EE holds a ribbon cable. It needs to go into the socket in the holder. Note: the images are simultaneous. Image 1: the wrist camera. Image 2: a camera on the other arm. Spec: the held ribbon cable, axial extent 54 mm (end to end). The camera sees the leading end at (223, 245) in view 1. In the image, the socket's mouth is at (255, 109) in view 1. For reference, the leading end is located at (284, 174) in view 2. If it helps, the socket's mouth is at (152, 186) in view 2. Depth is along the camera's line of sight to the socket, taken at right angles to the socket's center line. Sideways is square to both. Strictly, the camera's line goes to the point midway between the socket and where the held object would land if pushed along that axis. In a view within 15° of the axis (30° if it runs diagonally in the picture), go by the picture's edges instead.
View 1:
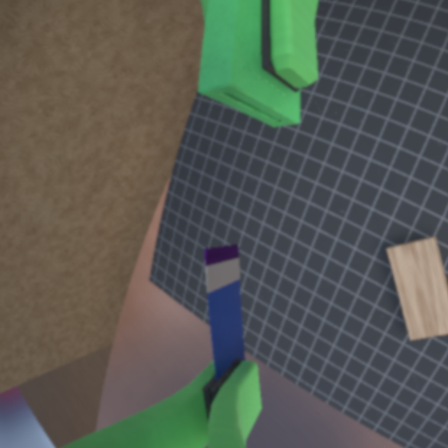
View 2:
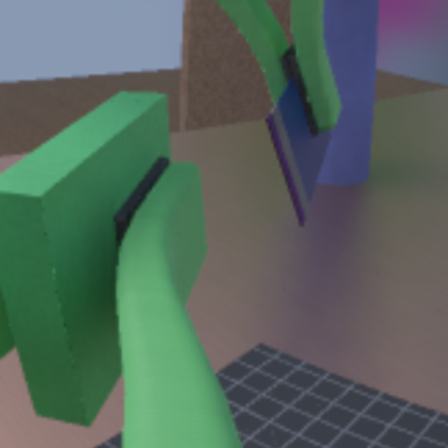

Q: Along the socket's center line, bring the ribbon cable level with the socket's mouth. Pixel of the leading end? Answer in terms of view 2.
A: (250, 247)
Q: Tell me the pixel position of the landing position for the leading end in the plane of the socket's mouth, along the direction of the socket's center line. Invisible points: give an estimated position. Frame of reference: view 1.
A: (223, 129)
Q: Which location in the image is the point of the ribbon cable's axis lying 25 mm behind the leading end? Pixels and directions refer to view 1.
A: (229, 341)
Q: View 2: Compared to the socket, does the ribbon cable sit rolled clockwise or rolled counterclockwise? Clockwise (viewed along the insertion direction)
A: clockwise
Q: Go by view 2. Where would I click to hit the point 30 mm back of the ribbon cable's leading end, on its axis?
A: (306, 125)
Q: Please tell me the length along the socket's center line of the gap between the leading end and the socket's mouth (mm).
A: 30.0 mm
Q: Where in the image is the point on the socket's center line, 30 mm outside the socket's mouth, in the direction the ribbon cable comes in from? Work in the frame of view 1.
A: (255, 247)
